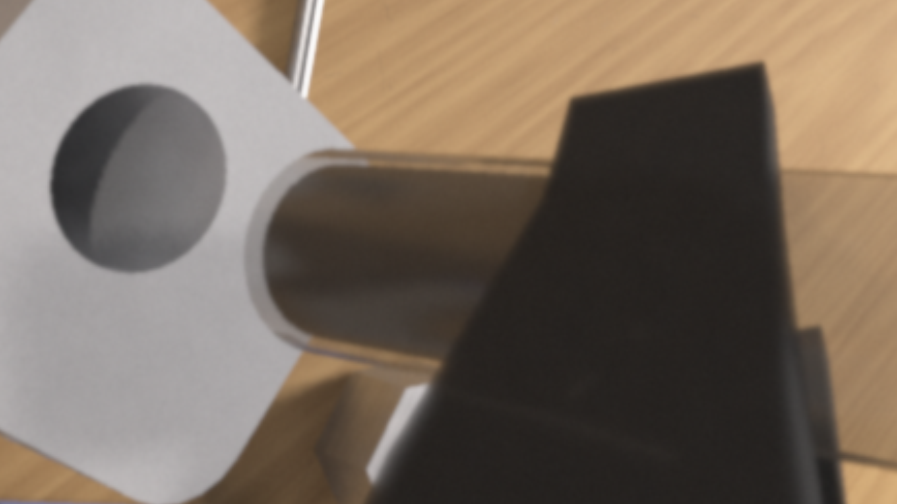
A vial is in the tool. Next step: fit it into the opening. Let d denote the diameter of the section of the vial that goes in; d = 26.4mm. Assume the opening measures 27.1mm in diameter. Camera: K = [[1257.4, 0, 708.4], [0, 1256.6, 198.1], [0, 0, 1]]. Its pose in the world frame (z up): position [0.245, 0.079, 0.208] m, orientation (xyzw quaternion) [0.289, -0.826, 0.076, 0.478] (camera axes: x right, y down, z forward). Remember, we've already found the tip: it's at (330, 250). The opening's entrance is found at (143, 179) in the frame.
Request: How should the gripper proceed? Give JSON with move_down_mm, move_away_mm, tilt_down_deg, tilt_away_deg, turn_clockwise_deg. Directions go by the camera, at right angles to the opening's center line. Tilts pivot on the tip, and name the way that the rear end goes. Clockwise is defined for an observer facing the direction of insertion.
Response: {"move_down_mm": -3.2, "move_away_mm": -4.0, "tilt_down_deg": 5, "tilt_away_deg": 5, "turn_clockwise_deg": 0}
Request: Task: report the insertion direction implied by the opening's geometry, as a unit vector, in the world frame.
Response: [0.00, 0.00, -1.00]
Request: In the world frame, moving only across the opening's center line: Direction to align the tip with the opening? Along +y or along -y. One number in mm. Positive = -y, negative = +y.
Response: 2
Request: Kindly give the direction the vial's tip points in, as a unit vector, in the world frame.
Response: [-0.11, 0.04, -0.99]
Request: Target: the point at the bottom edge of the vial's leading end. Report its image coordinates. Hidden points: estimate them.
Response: (310, 342)
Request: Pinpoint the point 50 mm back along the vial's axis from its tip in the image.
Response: (629, 287)
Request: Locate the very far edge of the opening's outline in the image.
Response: (222, 199)
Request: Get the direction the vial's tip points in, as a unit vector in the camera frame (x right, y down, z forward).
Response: [-0.80, -0.05, 0.59]
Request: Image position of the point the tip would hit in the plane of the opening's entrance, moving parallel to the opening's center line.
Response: (161, 207)
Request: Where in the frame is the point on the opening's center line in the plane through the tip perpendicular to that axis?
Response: (313, 220)
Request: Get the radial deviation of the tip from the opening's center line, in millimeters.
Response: 5 mm
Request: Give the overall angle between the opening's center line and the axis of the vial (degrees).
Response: 7 degrees
